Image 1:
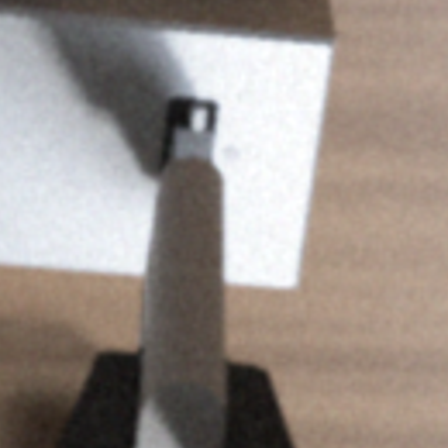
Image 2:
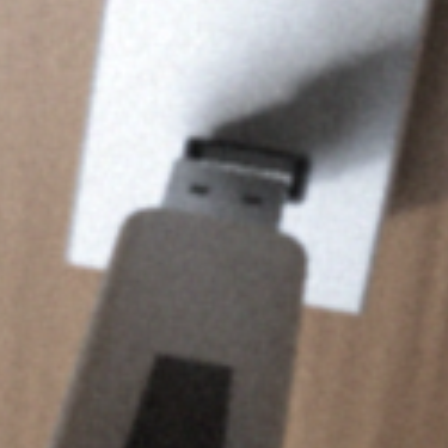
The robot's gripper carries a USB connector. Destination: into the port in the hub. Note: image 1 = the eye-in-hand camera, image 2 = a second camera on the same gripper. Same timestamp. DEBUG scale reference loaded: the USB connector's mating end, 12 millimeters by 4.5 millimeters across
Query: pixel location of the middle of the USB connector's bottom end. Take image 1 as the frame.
(186, 176)
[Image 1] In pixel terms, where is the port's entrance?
(187, 150)
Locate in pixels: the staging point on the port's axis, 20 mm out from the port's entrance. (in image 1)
(186, 241)
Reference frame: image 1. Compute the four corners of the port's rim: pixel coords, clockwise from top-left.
(173, 100), (214, 104), (201, 199), (161, 195)
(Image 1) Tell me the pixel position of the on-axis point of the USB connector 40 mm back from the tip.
(177, 389)
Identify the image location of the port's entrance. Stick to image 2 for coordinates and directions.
(245, 170)
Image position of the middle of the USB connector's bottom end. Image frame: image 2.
(228, 185)
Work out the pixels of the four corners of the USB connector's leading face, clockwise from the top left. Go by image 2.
(174, 155), (289, 178), (281, 215), (166, 193)
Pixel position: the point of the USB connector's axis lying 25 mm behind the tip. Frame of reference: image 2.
(196, 324)
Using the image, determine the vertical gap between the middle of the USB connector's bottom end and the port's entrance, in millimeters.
3.5 mm
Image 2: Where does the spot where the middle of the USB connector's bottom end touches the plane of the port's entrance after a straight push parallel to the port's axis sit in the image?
(232, 168)
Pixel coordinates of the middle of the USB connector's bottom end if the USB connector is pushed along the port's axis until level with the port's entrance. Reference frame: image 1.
(186, 161)
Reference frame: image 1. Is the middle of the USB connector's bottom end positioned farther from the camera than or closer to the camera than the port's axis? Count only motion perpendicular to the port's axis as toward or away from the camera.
farther
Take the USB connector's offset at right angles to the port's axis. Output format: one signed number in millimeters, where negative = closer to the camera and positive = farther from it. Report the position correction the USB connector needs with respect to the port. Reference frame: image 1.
-1.4
